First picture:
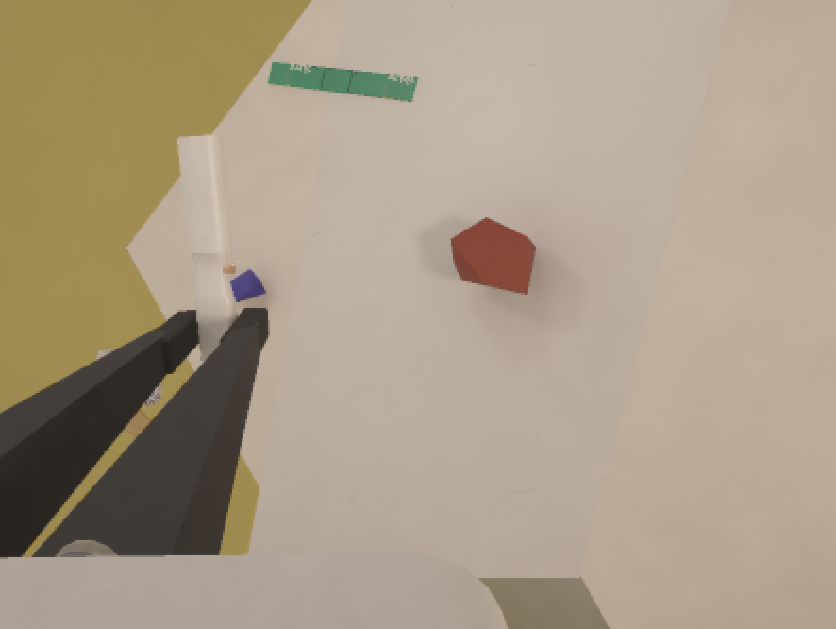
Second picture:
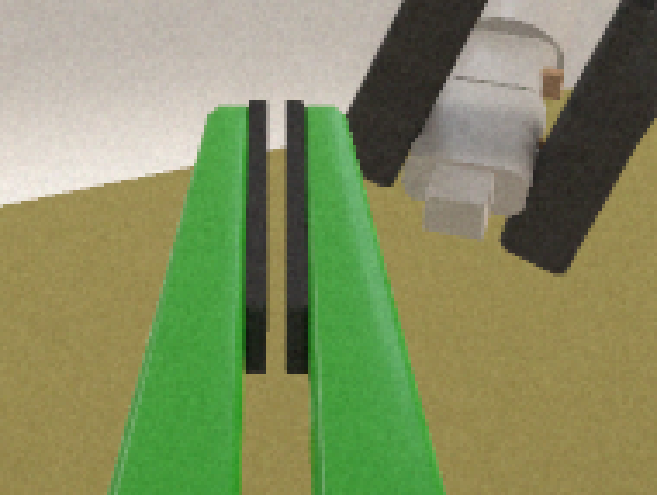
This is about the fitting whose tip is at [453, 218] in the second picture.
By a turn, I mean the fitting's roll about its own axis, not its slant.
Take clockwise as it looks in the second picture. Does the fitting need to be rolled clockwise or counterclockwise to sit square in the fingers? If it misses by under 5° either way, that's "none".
Clockwise
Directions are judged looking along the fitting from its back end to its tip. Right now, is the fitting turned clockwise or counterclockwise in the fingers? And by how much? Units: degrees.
19.3° clockwise
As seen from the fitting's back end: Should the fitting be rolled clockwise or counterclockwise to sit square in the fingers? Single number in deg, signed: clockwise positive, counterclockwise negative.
-19.3
